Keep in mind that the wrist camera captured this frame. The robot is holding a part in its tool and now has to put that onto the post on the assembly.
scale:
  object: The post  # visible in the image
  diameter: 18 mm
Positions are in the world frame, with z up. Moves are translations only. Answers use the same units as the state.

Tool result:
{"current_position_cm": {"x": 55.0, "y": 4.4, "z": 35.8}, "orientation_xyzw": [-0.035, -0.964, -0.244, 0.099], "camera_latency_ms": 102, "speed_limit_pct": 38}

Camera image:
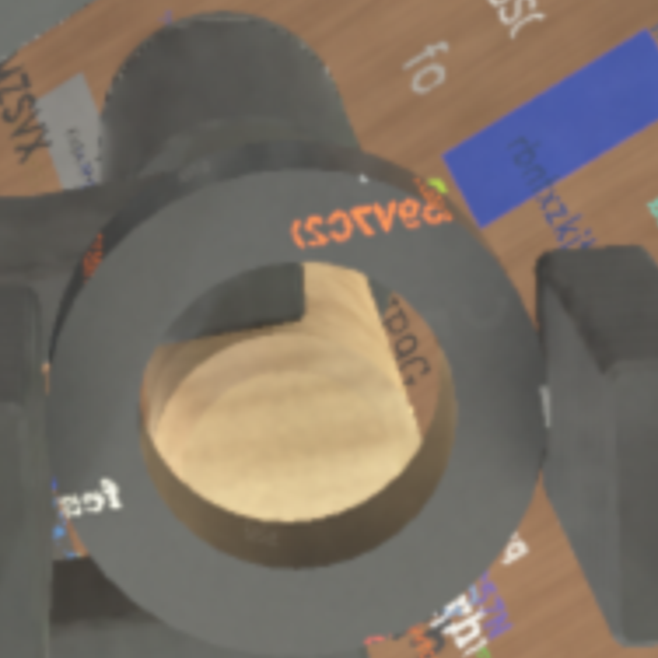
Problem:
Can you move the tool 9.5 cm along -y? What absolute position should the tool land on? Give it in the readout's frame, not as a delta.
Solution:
{"x": 55.0, "y": -5.1, "z": 35.8}

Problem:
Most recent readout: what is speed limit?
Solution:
38%
